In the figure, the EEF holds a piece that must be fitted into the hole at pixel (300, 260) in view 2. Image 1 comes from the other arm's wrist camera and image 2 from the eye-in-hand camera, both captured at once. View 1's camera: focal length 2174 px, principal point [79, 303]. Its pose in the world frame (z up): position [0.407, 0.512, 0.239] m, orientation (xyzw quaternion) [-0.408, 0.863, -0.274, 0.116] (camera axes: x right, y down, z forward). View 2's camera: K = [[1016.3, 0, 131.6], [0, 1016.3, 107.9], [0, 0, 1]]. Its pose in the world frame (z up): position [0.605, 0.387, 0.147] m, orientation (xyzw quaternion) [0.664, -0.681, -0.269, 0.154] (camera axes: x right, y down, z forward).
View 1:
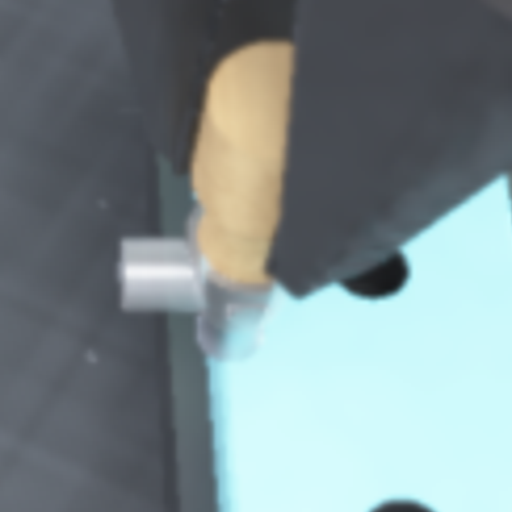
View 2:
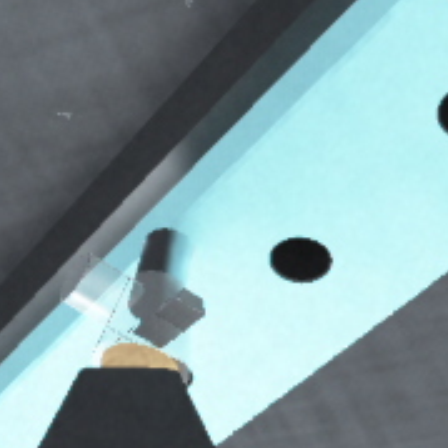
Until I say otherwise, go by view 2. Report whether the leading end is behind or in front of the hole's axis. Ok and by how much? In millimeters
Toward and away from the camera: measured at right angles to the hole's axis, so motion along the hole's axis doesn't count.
in front, 1.2 mm

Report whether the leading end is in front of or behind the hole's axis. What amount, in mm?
in front, 1.2 mm

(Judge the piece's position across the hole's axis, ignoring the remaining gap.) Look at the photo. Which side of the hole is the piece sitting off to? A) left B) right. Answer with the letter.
A

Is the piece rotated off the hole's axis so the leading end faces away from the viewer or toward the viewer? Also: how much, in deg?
toward, 5.8°

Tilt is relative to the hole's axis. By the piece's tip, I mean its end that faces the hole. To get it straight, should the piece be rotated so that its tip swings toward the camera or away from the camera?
Away from the camera

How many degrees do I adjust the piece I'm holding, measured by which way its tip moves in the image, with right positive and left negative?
-3.4°
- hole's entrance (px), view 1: [370, 267]
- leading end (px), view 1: [229, 334]
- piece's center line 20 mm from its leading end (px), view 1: [247, 248]
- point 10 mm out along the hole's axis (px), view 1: [382, 216]
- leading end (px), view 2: [169, 244]
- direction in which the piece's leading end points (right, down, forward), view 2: [0.21, -0.64, 0.74]
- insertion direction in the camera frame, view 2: [0.15, -0.57, 0.81]
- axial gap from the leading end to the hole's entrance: 1.0 mm
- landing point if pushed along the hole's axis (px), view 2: [170, 240]
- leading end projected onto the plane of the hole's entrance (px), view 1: [229, 339]

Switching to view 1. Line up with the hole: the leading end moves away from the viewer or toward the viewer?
away

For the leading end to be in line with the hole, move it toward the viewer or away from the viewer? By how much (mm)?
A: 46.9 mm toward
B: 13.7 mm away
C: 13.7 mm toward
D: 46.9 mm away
B
